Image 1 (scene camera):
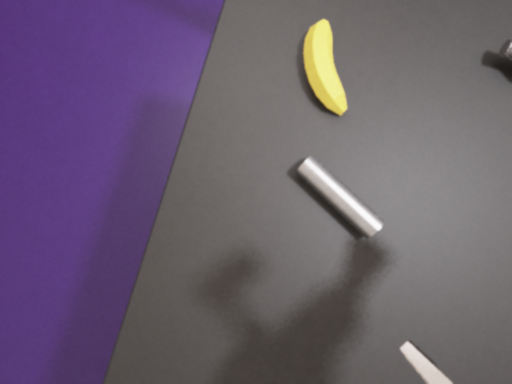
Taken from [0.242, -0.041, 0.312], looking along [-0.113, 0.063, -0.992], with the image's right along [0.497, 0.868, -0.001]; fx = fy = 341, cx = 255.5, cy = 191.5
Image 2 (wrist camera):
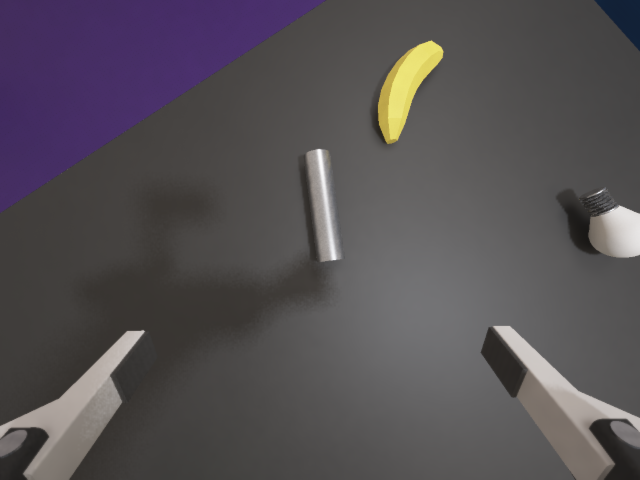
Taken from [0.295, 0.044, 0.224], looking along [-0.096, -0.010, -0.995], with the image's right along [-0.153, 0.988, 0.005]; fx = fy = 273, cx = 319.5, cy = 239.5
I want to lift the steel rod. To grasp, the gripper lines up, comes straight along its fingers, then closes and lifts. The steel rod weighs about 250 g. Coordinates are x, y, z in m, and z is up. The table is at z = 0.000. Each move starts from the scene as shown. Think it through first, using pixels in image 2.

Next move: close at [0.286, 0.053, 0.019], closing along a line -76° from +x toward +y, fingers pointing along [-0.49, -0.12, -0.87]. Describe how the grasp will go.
Open fingertips: [267, 262] and [397, 250]
Their height above the table: 0.019 m
Way in: clear.
The fingers overlap it by 0.004 m from their tips.
They meet a corner or a slope.
That's too steep for friction to hold.
Answer: It slips out of the fingers as they lift.

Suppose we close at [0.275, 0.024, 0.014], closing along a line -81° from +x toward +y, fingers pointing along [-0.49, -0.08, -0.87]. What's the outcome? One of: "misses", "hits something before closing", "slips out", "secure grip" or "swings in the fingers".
Open fingertips: [234, 238] and [361, 236]
Their height above the table: 0.014 m
Way in: clear.
The fingers overlap it by 0.012 m from their tips.
Width at the pads: 0.021 m
Once gripped, the pads press on it about 10° from head-on.
Weight: about 250 g
Center of mass: [323, 206]
The pads can hold that.
Answer: secure grip

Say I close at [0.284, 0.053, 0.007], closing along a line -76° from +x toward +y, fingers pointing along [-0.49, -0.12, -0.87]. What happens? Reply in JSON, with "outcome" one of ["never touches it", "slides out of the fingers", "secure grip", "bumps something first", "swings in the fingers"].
Open fingertips: [270, 260] and [393, 249]
Their height above the table: 0.007 m
Way in: clear.
The fingers overlap it by 0.015 m from their tips.
Width at the pads: 0.021 m
Once gripped, the pads press on it head-on.
Weight: about 250 g
Center of mass: [323, 206]
The pads can hold that.
Answer: {"outcome": "secure grip"}

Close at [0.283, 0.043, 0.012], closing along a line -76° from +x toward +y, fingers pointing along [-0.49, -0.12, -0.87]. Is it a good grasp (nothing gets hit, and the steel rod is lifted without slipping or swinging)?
Open fingertips: [257, 256] and [382, 245]
Their height above the table: 0.012 m
Way in: clear.
The fingers overlap it by 0.013 m from their tips.
Width at the pads: 0.021 m
Once gripped, the pads press on it head-on.
Weight: about 250 g
Center of mass: [323, 206]
The pads can hold that.
Answer: Yes

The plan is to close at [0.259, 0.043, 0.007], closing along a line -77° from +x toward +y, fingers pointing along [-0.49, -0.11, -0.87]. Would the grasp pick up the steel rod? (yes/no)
Open fingertips: [263, 227] and [385, 217]
Their height above the table: 0.007 m
Way in: clear.
The fingers overlap it by 0.020 m from their tips.
Width at the pads: 0.021 m
Once gripped, the pads press on it head-on.
Weight: about 250 g
Center of mass: [323, 206]
The pads can hold that.
Answer: yes
